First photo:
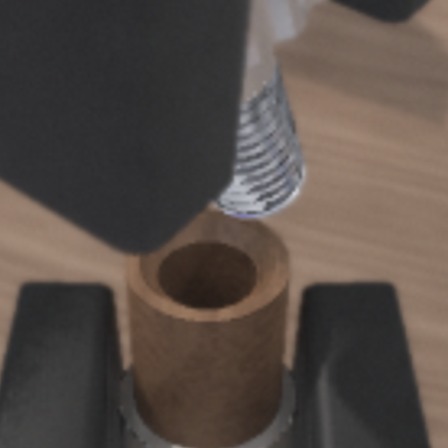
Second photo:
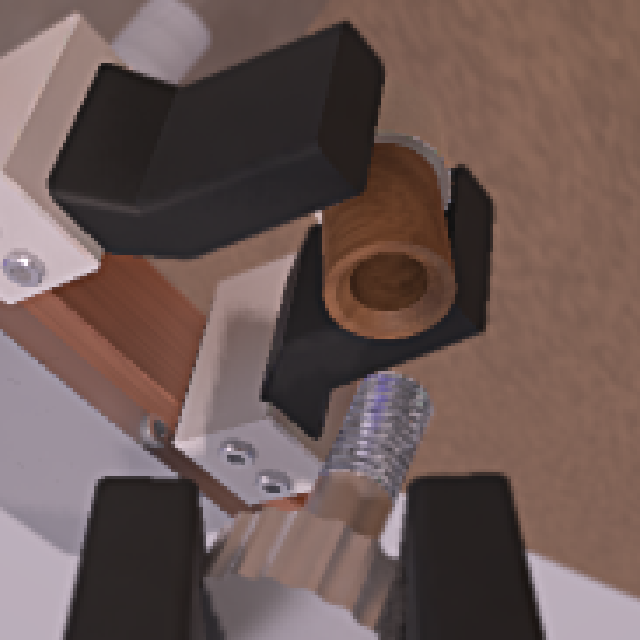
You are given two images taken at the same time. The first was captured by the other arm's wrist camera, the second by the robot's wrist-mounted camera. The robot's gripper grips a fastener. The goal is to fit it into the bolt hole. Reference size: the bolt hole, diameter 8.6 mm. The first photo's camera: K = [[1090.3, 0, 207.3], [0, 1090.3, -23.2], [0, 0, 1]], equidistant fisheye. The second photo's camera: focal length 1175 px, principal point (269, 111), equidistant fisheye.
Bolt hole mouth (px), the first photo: (207, 261)
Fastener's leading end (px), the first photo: (256, 178)
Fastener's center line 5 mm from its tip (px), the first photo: (243, 141)
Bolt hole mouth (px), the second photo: (390, 292)
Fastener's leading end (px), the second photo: (397, 397)
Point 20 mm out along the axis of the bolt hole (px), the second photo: (403, 435)
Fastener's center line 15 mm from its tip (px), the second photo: (349, 506)
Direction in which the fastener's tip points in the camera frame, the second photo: [0.37, -0.52, 0.77]
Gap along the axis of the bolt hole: 11.0 mm
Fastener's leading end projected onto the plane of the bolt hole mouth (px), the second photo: (390, 322)
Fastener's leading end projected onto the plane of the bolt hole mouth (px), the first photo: (252, 281)
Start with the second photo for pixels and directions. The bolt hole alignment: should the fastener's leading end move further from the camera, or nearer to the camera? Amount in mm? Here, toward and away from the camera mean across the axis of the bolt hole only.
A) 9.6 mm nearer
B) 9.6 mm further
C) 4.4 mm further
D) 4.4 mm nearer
D
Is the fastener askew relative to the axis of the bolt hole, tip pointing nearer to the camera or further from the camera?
Further
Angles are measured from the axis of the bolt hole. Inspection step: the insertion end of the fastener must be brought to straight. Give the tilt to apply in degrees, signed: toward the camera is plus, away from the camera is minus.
3°
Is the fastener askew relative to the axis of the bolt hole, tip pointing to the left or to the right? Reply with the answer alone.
Right
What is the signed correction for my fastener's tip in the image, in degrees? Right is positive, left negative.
-21°
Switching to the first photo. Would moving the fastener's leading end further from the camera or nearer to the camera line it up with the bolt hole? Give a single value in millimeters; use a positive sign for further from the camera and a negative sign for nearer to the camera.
2.3
